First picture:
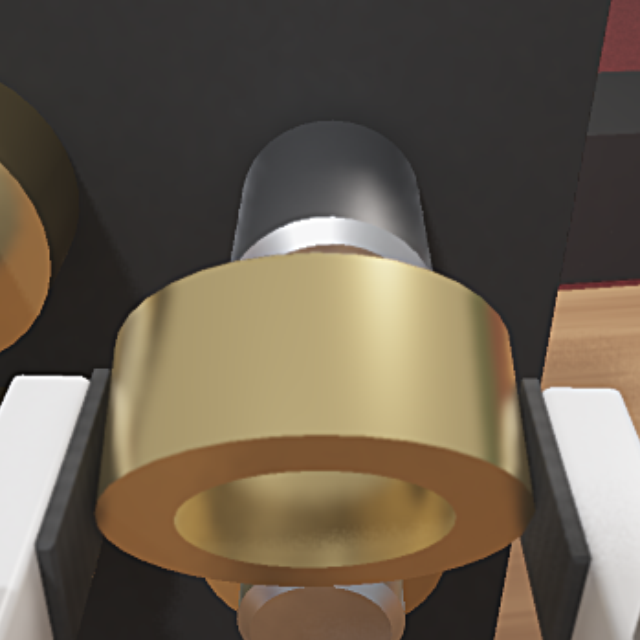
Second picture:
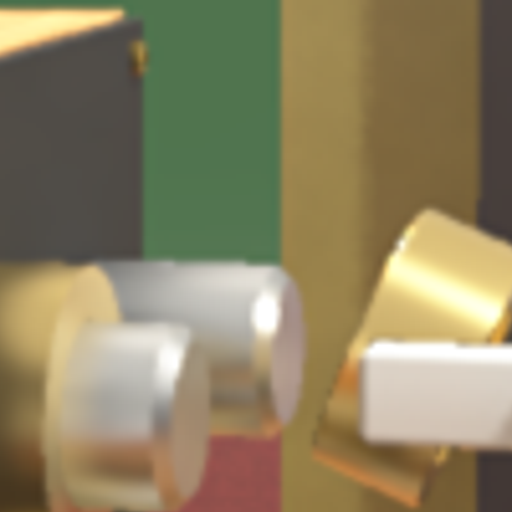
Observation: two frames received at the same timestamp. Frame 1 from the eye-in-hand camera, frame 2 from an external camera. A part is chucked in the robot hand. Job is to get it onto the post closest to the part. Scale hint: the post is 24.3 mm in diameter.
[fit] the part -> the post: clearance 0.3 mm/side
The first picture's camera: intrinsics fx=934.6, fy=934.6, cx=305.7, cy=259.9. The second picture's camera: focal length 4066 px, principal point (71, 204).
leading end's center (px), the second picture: (370, 333)
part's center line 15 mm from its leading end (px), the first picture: (314, 510)
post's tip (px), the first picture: (330, 321)
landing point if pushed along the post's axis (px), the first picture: (314, 294)
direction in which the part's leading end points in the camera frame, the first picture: [-0.01, -0.82, 0.57]
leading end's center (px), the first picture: (312, 363)
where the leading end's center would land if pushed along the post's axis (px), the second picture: (284, 329)
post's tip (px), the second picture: (287, 352)
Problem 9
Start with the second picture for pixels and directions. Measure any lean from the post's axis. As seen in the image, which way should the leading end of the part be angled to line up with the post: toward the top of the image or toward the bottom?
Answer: bottom
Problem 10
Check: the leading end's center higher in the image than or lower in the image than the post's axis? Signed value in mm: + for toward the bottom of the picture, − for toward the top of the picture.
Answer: -3.2
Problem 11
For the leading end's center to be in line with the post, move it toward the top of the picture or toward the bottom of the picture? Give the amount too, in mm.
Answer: down, 3.2 mm
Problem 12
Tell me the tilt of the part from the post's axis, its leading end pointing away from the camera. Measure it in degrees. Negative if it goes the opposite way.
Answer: -6
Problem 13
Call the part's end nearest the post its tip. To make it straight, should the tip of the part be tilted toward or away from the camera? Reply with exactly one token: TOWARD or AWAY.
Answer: AWAY
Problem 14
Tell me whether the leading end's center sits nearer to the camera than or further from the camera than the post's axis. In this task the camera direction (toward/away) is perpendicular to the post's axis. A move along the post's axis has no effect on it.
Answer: nearer
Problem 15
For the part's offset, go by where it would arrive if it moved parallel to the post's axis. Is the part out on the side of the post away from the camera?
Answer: No
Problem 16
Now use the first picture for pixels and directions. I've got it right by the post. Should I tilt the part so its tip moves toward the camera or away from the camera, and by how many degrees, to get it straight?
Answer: Tip away from the camera, 24°
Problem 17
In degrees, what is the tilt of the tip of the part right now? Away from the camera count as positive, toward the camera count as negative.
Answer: -24°
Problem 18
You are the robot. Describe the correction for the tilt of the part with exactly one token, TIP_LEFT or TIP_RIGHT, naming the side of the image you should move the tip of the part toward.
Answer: TIP_RIGHT
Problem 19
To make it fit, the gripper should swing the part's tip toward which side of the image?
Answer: Right
